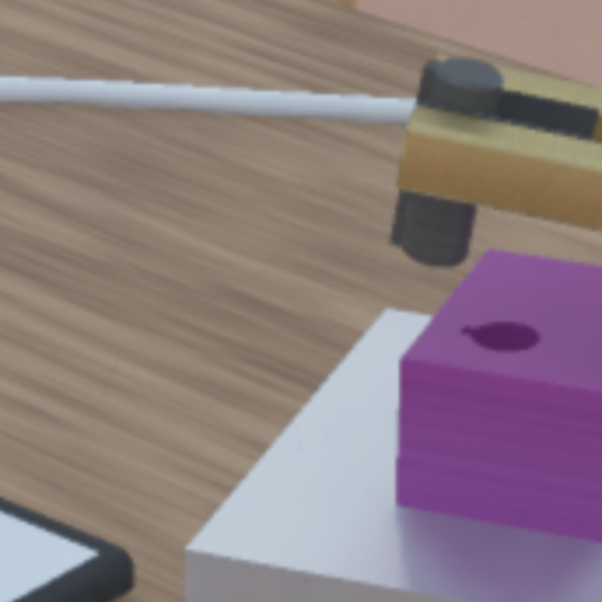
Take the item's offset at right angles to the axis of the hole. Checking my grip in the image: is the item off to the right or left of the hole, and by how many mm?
Left, 10.3 mm
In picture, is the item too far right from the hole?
No
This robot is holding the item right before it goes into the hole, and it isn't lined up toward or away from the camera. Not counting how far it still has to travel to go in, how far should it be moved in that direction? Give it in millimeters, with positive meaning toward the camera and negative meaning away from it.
+3.0 mm
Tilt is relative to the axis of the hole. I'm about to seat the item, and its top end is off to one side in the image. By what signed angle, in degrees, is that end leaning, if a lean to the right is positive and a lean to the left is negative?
8°
